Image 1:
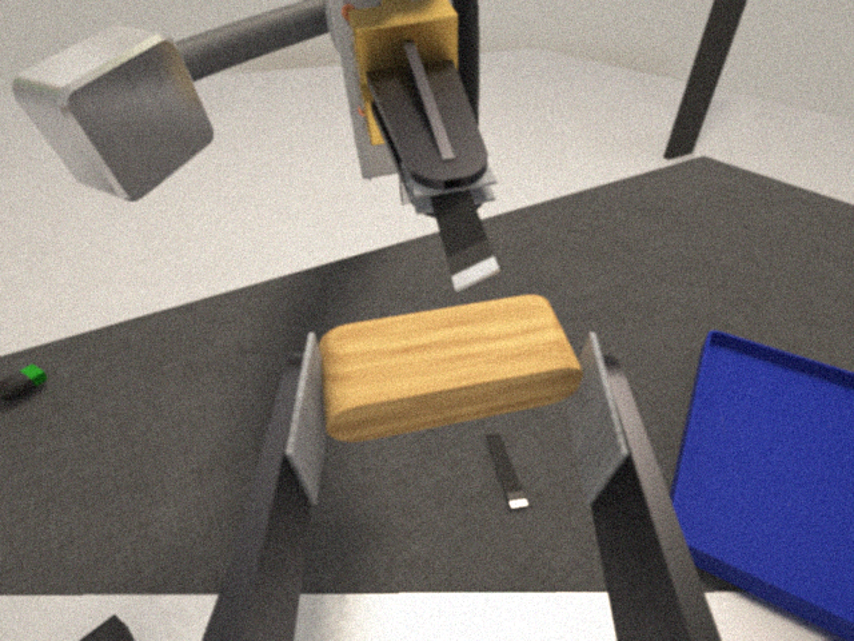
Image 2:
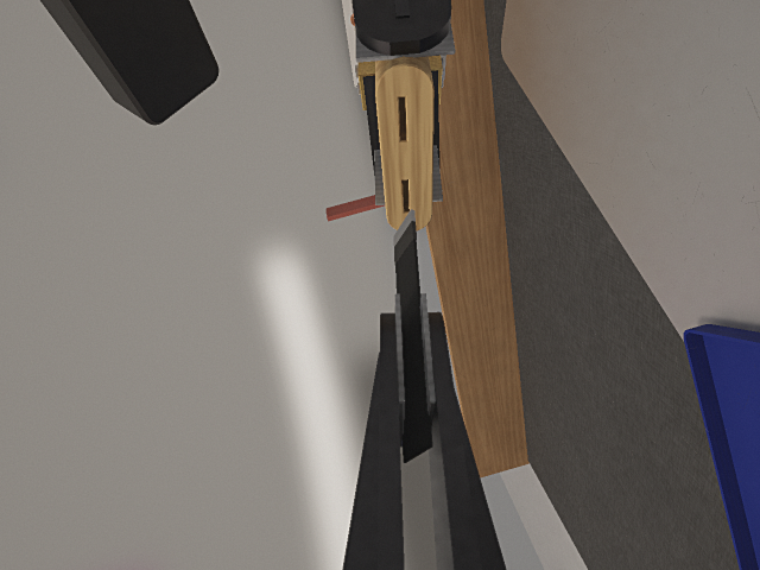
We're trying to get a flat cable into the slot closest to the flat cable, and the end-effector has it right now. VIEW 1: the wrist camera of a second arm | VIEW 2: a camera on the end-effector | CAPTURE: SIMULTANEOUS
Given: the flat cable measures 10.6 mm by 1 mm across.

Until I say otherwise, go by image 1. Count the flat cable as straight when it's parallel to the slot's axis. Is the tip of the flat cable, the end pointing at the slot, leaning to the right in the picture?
No

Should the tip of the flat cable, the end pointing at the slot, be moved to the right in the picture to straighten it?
Yes

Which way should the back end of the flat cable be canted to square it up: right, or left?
It should be canted left.

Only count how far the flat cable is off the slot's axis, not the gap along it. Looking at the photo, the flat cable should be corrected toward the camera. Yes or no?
No

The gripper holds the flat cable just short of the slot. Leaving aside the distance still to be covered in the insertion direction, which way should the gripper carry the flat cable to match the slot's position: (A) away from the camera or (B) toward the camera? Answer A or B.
A

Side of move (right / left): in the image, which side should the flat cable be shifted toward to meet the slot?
Left

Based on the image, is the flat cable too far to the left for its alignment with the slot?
No
